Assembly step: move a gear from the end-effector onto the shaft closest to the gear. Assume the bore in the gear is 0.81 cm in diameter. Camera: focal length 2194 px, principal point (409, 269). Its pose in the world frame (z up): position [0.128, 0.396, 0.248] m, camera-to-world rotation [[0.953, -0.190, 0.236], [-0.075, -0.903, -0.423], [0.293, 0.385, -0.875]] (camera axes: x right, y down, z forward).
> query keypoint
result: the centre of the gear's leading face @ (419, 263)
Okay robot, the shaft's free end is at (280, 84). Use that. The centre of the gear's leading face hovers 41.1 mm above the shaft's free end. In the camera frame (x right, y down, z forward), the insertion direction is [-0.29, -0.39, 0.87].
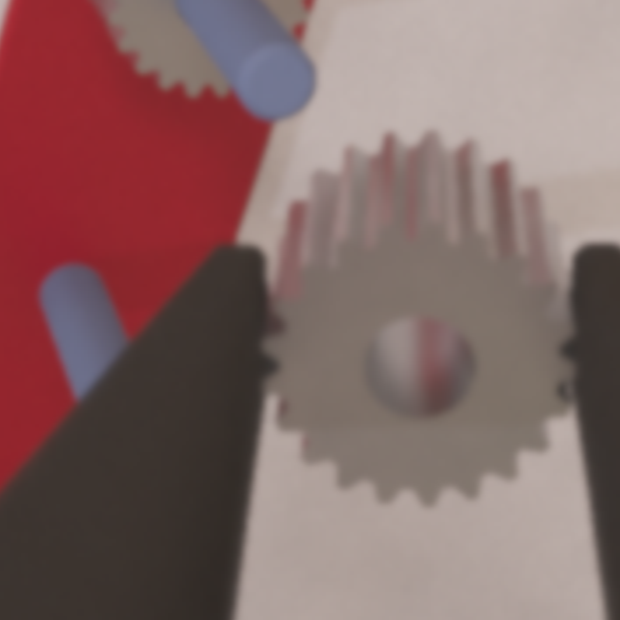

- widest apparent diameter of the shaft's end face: 65 px
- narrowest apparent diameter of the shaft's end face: 60 px
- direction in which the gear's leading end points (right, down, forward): [0.00, -0.39, 0.92]
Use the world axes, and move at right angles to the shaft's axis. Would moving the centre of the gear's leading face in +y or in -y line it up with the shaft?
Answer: +y
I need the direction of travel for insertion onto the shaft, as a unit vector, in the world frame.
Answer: [0.00, 0.00, -1.00]
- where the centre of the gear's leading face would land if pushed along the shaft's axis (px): (292, 100)
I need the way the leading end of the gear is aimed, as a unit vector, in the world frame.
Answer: [0.29, -0.04, -0.96]
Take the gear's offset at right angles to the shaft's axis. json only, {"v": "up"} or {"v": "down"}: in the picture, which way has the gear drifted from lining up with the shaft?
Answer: {"v": "down"}
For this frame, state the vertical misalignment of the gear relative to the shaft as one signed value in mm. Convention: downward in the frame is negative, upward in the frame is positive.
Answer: -1.7 mm
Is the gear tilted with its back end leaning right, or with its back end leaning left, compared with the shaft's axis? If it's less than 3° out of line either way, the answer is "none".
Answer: left
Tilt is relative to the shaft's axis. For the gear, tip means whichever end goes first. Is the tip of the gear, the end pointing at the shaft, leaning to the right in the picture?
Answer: Yes
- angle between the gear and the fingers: 0°
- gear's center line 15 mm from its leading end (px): (419, 343)
